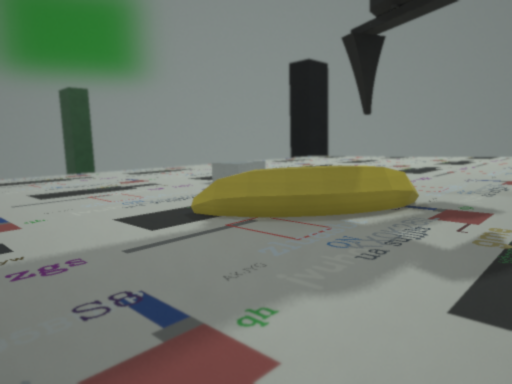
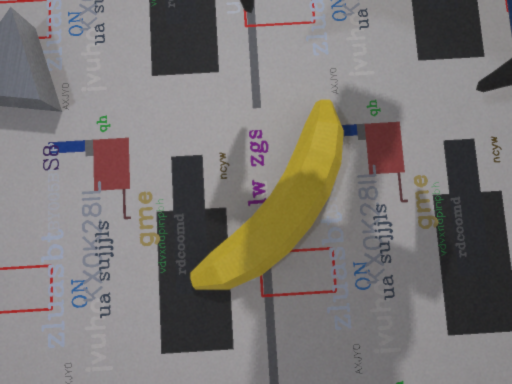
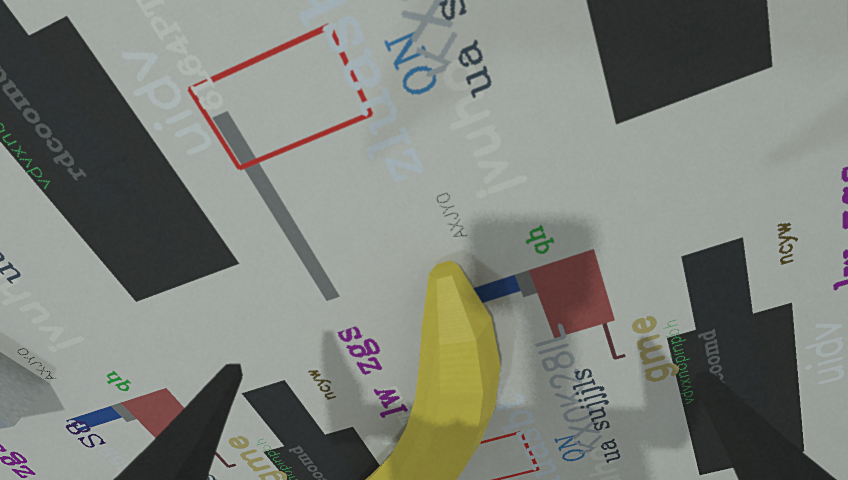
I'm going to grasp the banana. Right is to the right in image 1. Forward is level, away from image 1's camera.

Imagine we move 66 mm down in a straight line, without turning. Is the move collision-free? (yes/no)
no
